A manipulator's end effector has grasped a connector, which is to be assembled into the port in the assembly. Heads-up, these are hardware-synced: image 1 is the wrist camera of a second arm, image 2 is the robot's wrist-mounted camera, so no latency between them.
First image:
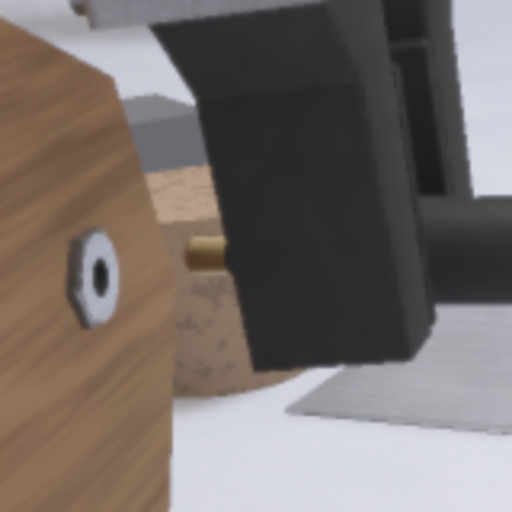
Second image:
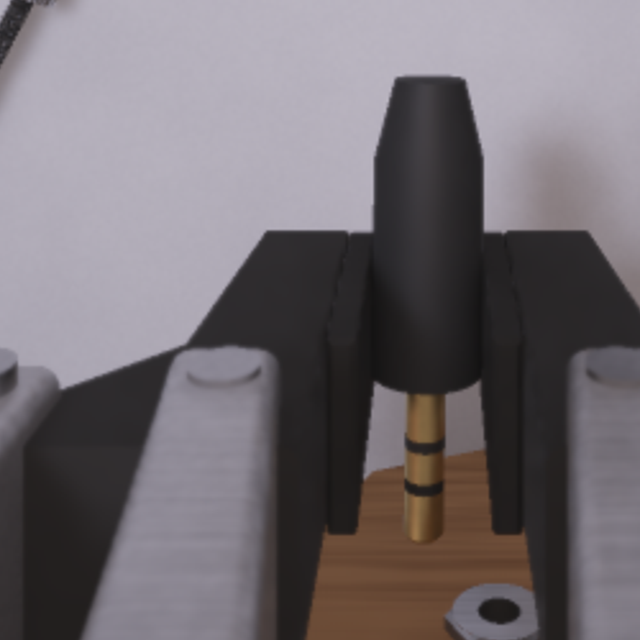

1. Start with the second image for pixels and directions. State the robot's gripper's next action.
Shift the connector 6.6 mm right. Then push it straight in.
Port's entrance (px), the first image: (100, 277)
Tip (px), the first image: (188, 256)
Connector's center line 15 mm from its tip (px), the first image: (341, 253)
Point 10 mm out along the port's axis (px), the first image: (202, 276)
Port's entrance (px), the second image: (499, 611)
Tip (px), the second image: (423, 536)
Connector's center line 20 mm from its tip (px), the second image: (427, 301)
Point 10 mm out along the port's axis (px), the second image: (498, 491)
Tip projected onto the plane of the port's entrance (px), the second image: (423, 611)
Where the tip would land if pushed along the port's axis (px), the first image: (126, 257)
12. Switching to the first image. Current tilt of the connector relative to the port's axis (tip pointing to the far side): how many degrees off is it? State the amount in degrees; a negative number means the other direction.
1
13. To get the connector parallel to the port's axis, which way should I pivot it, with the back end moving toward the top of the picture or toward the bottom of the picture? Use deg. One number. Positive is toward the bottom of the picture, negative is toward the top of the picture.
0
